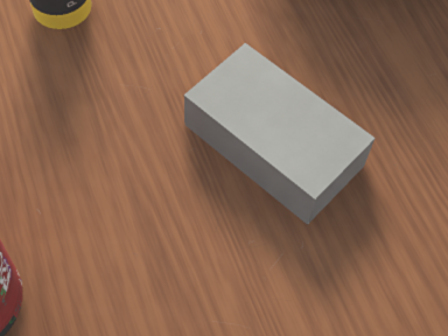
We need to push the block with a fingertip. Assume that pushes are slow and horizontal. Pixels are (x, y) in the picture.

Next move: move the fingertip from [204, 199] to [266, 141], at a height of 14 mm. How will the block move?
It slides along with almost no turn.
